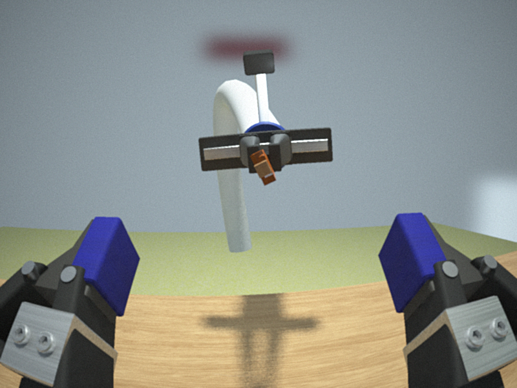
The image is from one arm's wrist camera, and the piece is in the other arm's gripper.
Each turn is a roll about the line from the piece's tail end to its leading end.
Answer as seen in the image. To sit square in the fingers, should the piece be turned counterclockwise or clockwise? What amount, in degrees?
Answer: 21° clockwise
